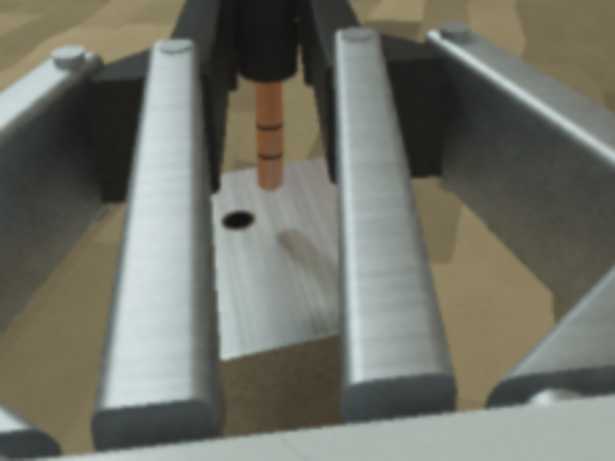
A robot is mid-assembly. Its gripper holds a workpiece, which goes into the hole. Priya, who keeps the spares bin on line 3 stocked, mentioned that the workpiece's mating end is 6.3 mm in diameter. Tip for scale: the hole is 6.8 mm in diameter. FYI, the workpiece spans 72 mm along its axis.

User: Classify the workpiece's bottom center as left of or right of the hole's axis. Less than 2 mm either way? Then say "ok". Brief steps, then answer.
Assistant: Bottom at (270, 186), hole at (238, 220)
Gap along the axis ≈ 8.3 mm
Pushed straight in, it lands at (272, 216)
Its miss has a component of 34.5 px right
Scale that way ≈ 4.17 px/mm
Offset = 34.5 / 4.17 = 8.3 mm
Final answer: right

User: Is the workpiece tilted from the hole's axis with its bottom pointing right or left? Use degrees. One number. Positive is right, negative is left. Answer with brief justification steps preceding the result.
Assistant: Bottom at (270, 186)
30 mm back along its center line: (268, 71)
If it were straight, that would be at (262, 71)
The difference has a component of 5.4 px right
At about 4.44 px/mm, that's 5.4 / 4.44 = 1.2 mm
Its top leans asin(1.2 / 30) = 2° that way, so its bottom points left
Final answer: -2
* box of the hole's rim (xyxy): [224, 212, 252, 228]
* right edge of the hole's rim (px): (252, 218)
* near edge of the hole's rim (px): (238, 228)
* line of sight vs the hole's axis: 56°
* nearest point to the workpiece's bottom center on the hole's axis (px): (235, 190)
